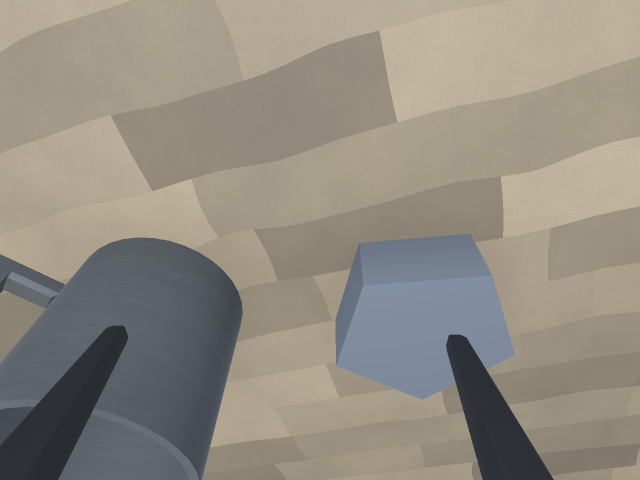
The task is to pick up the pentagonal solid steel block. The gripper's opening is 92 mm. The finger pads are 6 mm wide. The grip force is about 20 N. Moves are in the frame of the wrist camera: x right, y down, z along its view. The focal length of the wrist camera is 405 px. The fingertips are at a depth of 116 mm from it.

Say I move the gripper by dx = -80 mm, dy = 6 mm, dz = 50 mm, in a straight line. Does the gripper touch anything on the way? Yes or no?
Yes
